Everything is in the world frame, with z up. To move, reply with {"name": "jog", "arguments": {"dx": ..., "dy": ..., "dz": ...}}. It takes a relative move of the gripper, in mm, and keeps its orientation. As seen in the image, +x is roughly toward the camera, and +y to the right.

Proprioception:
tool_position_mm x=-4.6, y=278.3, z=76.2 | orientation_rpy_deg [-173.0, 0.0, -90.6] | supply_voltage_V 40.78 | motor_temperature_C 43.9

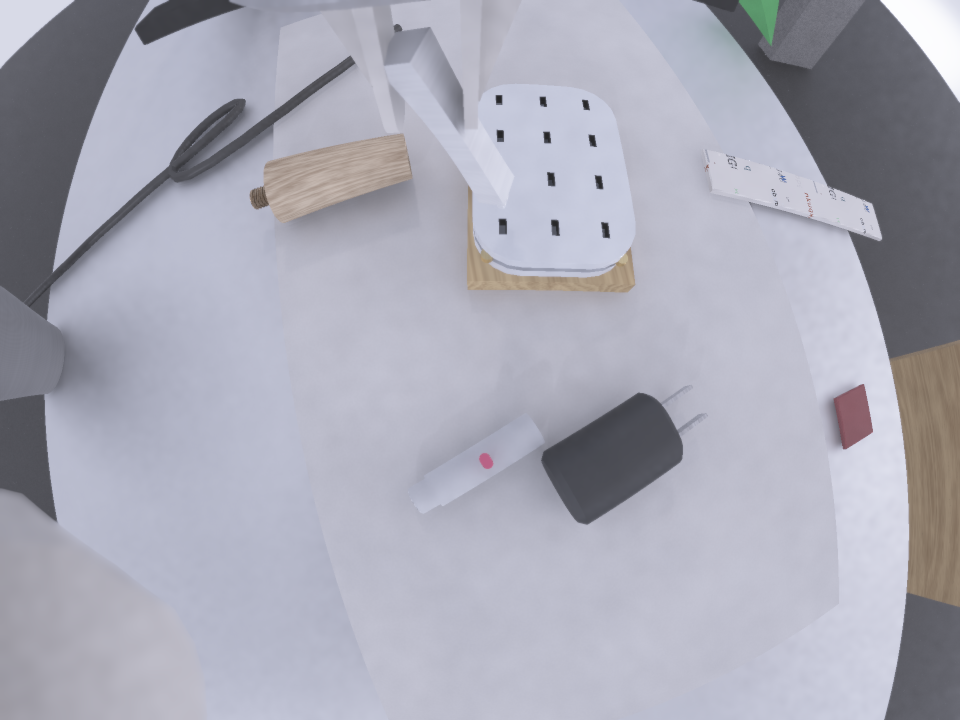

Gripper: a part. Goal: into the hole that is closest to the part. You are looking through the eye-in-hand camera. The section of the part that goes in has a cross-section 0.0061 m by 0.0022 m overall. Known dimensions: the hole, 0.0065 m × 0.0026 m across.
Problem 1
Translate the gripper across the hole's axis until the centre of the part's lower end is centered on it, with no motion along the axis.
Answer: {"name": "jog", "arguments": {"dx": 5.2, "dy": -0.1, "dz": 0.0}}
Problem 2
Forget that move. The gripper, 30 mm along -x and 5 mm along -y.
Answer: {"name": "jog", "arguments": {"dx": -30.0, "dy": -5.0, "dz": 0.0}}
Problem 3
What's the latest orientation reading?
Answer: [-173.0, 0.0, -90.6]
